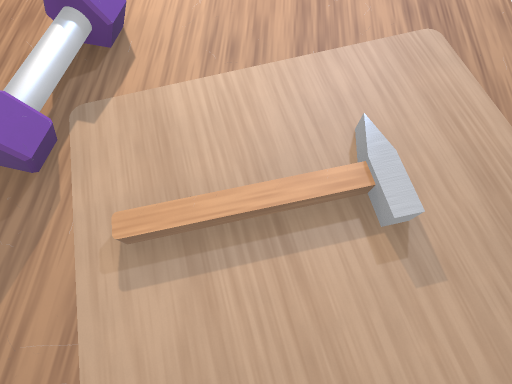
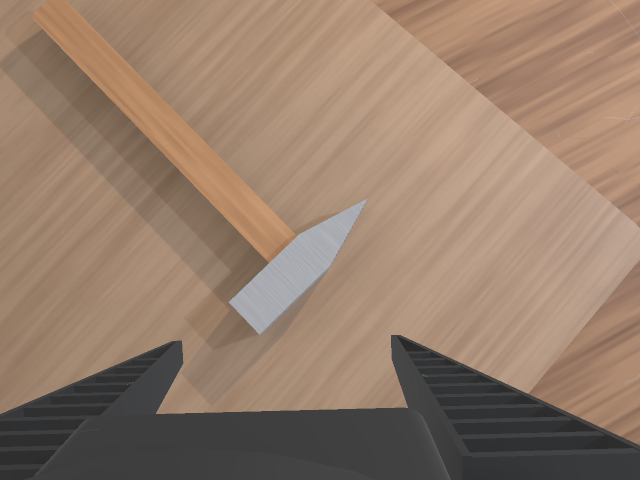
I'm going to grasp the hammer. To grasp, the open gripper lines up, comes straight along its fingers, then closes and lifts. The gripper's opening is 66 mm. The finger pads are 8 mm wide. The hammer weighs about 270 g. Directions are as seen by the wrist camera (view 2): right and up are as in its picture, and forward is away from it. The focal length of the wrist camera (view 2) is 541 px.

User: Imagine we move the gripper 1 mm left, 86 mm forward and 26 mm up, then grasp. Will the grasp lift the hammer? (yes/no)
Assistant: no
